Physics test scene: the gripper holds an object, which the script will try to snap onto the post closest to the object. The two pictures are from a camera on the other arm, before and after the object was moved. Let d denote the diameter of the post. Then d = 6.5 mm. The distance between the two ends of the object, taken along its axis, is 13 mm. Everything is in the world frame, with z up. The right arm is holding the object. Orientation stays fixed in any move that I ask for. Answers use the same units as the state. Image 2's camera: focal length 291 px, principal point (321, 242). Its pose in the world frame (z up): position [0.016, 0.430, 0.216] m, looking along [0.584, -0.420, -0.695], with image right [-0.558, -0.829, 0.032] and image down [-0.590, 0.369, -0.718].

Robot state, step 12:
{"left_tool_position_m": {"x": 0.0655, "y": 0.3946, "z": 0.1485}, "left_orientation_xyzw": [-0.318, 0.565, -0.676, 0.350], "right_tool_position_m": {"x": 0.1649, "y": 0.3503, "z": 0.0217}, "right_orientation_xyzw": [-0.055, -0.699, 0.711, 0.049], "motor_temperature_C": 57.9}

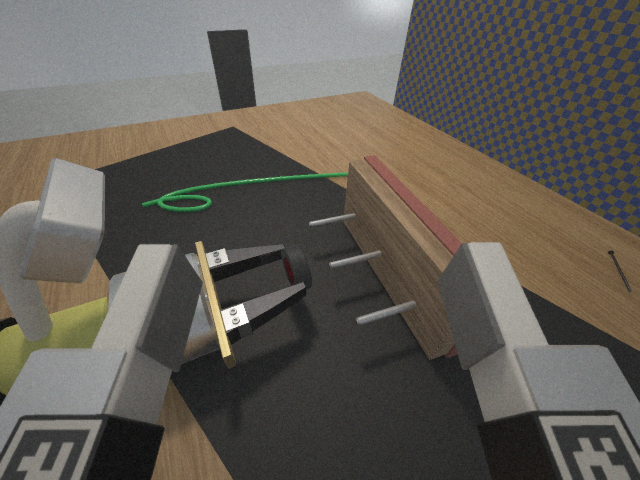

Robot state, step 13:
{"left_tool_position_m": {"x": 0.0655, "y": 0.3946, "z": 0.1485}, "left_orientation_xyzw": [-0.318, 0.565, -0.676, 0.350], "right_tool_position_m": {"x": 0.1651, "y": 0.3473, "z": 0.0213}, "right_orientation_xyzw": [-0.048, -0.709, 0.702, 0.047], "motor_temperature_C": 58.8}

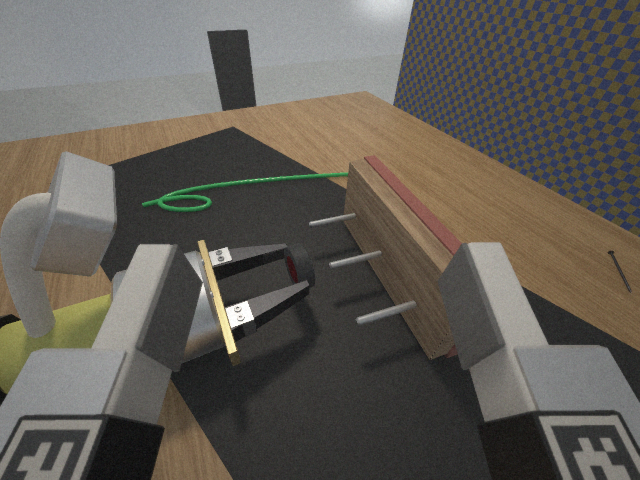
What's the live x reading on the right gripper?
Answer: 0.1651
